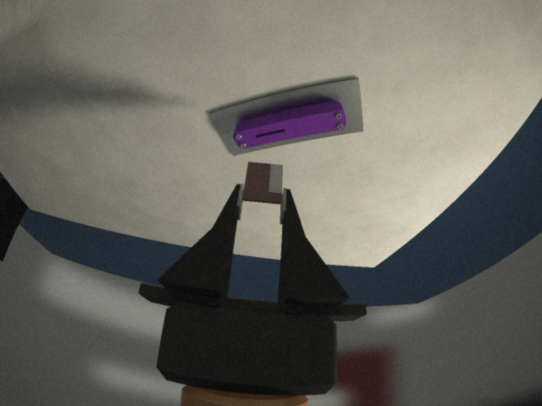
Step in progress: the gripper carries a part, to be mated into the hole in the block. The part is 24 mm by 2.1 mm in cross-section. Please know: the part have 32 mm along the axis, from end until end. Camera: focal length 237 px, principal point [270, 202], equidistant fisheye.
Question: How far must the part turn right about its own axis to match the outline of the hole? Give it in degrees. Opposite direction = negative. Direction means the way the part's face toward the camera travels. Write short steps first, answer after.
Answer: Across its leading end, its midline runs from [248, 162] to [282, 165]
Matched to the hole, that would run from [249, 167] to [282, 161]
So it's rolled about 23° right
=> -23

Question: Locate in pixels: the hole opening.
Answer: [269, 133]

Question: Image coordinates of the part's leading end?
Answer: [265, 164]

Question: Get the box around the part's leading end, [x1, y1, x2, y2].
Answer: [248, 161, 282, 166]

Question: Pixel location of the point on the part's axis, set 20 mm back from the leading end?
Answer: [263, 186]

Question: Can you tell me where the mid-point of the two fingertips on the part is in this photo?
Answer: [262, 192]

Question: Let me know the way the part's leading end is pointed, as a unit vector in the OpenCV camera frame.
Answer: [0.05, -0.82, 0.57]

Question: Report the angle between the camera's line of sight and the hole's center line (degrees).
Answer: 37

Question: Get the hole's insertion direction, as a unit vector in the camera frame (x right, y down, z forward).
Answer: [0.05, -0.80, 0.60]

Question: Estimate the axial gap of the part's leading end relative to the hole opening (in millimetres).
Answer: 36.7

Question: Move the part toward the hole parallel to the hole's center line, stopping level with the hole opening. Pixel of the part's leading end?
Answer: [268, 132]
